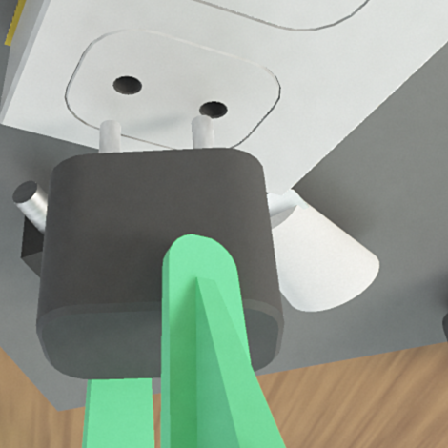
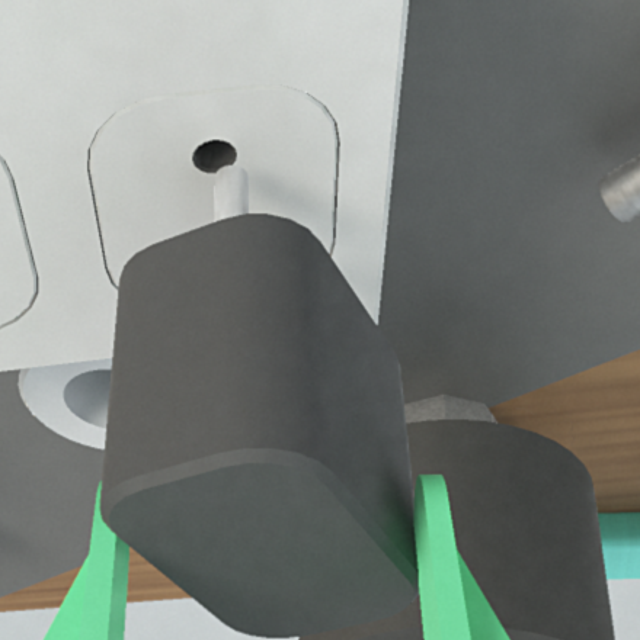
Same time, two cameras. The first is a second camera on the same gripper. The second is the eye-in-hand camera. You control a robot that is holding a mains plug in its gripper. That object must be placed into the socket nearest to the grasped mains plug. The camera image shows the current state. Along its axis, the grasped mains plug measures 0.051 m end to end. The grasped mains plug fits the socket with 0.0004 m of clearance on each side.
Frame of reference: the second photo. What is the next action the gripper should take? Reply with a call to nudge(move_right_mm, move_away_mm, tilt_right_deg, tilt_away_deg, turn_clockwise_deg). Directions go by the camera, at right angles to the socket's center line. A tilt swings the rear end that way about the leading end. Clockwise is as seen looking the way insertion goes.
nudge(-5.9, -1.4, 7, 1, 25)

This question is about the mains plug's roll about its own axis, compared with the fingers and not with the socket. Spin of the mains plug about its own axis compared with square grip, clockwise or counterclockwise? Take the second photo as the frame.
counterclockwise
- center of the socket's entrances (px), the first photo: [171, 98]
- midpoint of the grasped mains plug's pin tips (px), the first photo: [155, 123]
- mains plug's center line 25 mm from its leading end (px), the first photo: [158, 219]
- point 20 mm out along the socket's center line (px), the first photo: [168, 180]
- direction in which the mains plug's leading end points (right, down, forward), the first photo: [0.00, -0.78, 0.62]
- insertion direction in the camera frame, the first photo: [0.04, -0.85, 0.52]
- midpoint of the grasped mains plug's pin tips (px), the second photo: [264, 220]
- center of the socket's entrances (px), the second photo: [217, 208]
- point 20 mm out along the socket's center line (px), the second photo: [236, 320]
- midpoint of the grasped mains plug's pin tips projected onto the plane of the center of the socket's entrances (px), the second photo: [261, 207]
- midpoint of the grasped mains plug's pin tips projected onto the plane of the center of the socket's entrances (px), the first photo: [156, 113]
